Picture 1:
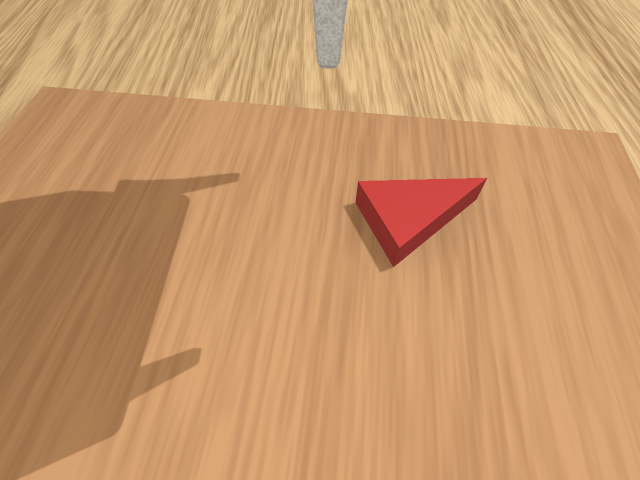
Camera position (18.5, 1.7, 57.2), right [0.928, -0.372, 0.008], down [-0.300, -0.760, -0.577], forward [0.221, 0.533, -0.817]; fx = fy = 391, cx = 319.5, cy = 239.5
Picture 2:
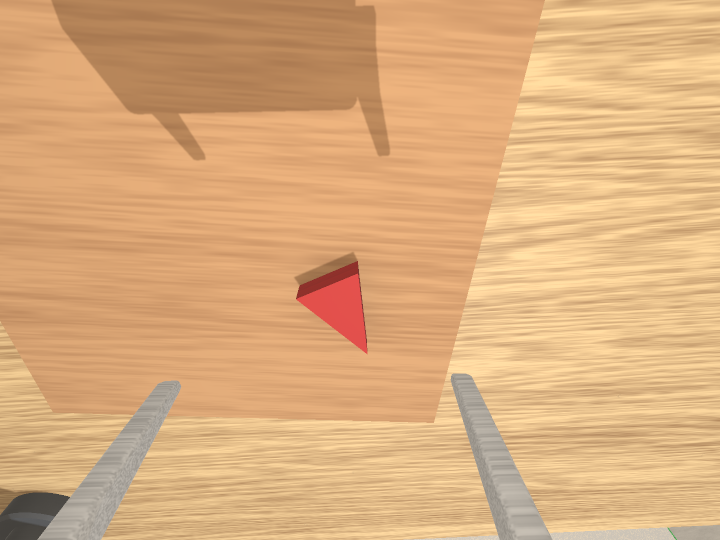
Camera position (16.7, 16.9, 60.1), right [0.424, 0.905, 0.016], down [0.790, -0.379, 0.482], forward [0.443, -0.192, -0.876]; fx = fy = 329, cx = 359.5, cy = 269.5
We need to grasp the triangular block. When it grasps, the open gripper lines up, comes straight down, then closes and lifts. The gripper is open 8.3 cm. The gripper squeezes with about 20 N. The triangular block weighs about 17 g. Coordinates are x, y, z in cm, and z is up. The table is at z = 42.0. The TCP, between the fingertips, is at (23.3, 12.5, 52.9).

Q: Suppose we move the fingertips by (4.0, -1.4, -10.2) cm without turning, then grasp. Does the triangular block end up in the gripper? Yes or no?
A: Yes
